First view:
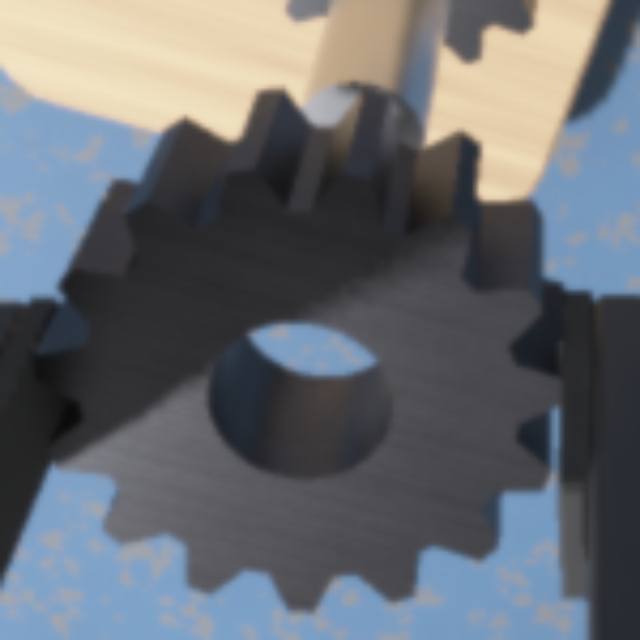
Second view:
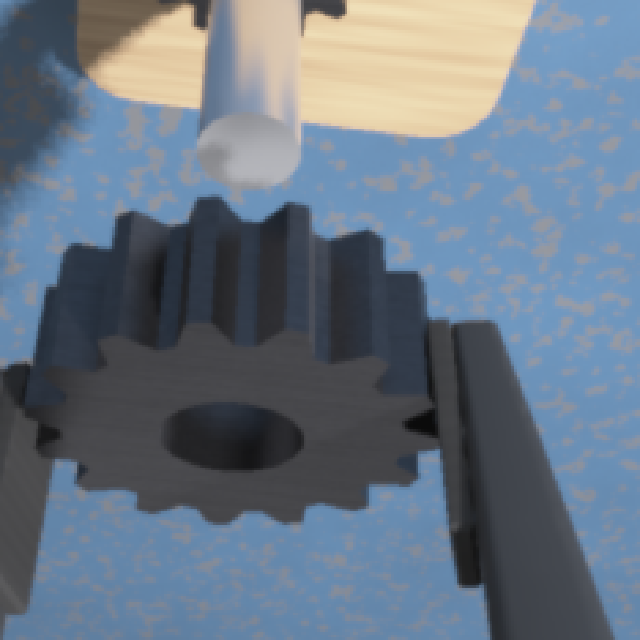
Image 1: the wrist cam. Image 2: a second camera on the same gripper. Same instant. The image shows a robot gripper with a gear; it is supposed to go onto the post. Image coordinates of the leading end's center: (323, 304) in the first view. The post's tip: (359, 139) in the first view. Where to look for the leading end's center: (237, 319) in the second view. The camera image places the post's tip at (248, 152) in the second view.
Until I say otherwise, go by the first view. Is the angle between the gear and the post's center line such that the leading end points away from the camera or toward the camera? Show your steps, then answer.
If it were straight, the gear would be seen about 38° from end-on
It's seen about 33° from end-on
Its tail end leans 38 - 33 = 5° toward the camera, so its leading end points away from the camera
Final answer: Away
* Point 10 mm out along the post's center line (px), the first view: (345, 196)
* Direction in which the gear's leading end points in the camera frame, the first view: [0.01, -0.38, 0.93]
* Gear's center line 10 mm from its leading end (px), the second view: (233, 403)
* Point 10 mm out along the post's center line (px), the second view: (245, 211)
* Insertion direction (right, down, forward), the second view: [0.04, -0.70, 0.71]
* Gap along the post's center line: 26.0 mm
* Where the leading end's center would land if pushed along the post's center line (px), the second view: (245, 152)
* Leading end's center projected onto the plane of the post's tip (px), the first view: (363, 139)
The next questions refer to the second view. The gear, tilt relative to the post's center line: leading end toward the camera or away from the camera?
Toward
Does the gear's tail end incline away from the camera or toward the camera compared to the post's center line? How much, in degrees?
Away, 5°
